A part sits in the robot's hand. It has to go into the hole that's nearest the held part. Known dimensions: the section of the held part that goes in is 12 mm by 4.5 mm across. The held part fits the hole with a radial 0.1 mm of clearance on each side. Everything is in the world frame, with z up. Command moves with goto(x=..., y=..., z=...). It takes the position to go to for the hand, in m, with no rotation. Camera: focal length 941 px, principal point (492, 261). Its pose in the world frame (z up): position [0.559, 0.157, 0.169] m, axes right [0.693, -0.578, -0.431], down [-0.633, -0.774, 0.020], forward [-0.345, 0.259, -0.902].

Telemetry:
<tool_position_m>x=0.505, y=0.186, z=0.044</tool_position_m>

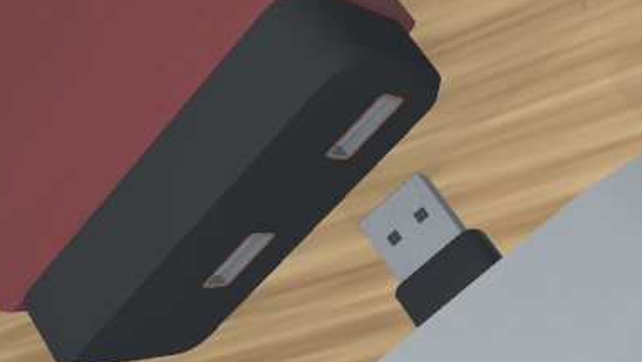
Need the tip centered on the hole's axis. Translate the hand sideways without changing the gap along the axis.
goto(x=0.508, y=0.186, z=0.044)
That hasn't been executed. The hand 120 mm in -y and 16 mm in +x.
goto(x=0.521, y=0.066, z=0.044)
